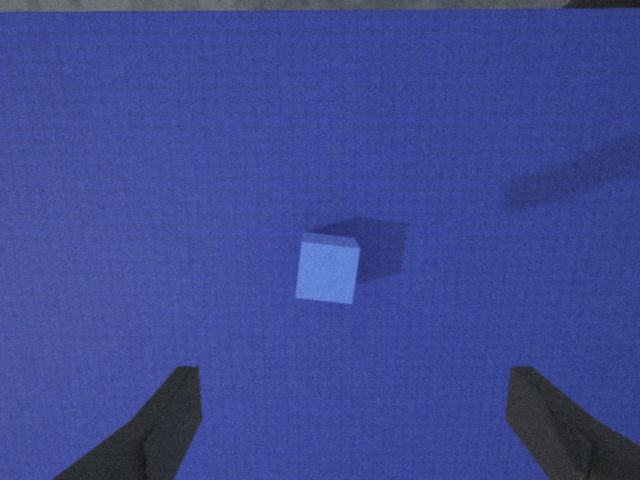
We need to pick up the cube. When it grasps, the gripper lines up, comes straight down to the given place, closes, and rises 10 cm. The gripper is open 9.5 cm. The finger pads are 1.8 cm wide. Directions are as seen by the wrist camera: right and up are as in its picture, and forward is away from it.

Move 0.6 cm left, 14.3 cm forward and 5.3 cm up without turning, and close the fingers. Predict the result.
It's held firmly, and lifts cleanly.

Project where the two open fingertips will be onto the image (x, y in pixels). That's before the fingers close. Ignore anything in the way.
(258, 232) and (393, 231)

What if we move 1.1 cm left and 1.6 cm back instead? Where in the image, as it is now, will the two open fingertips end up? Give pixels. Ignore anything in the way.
(137, 419) and (496, 419)

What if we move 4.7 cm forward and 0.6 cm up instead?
(236, 333) and (451, 333)

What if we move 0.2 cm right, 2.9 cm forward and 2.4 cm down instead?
(230, 421) and (473, 421)
